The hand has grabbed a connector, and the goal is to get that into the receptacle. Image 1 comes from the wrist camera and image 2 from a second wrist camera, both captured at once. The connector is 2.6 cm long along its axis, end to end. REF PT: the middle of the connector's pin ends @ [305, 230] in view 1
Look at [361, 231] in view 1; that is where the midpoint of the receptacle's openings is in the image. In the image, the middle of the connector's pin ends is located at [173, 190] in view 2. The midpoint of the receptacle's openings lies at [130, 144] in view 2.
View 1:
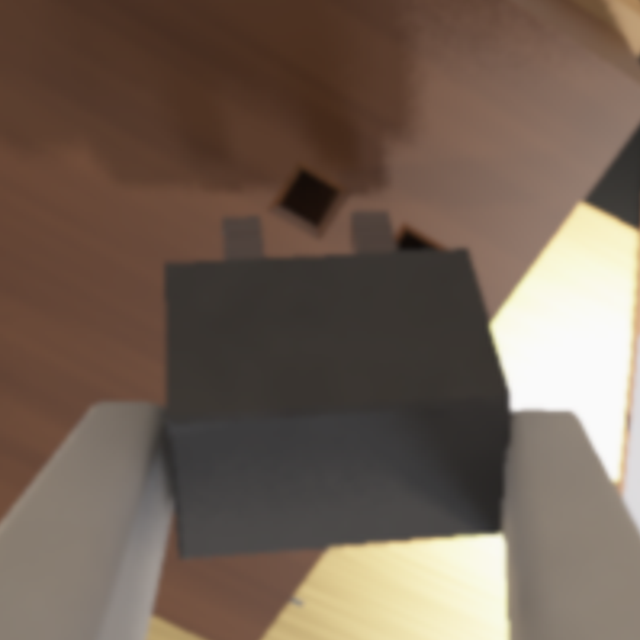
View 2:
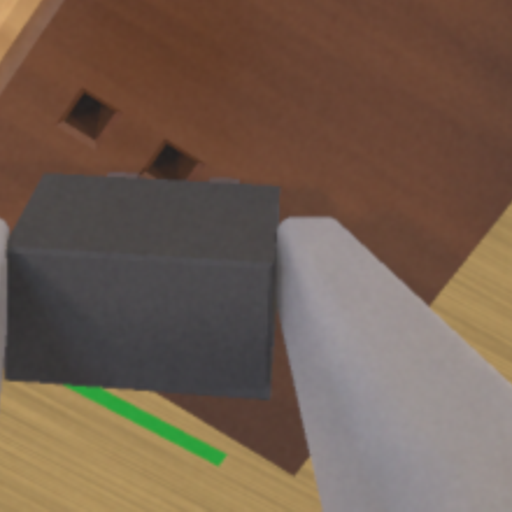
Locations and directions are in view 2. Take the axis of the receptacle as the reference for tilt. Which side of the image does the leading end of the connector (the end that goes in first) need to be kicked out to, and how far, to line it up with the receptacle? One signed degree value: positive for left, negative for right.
5°
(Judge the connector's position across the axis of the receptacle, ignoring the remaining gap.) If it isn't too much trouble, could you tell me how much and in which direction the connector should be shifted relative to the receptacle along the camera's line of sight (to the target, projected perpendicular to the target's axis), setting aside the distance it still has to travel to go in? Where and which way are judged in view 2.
2 mm toward the camera
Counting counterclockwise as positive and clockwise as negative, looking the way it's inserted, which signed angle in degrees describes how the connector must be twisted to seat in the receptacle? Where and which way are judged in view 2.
-33°
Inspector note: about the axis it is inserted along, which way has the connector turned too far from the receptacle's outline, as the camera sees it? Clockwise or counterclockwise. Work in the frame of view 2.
counterclockwise
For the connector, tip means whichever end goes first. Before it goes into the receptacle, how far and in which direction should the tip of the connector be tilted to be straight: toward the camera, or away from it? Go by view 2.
7° toward the camera
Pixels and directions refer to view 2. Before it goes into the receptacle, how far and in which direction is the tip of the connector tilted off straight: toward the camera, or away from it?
7° away from the camera
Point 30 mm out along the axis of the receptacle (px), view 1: [370, 460]
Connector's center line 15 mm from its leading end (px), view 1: [325, 361]
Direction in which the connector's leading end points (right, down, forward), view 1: [-0.14, -0.57, 0.81]
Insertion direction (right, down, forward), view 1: [-0.06, -0.47, 0.88]
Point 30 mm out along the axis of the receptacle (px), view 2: [114, 340]
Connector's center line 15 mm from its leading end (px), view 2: [154, 260]
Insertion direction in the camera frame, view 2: [0.06, -0.25, 0.97]
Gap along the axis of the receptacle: 4 mm
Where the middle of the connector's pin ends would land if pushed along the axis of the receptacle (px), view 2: [174, 166]
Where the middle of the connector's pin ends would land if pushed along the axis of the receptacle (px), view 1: [306, 205]
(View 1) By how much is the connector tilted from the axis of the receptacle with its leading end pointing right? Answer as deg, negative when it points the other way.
-5
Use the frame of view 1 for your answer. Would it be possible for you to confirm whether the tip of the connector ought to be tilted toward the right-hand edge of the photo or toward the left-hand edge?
It ought to be tilted toward the right-hand edge.
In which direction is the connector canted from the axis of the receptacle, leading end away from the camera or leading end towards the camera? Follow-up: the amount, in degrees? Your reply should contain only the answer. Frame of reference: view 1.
Towards, 7°
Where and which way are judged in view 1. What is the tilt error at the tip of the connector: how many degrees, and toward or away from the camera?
7° toward the camera
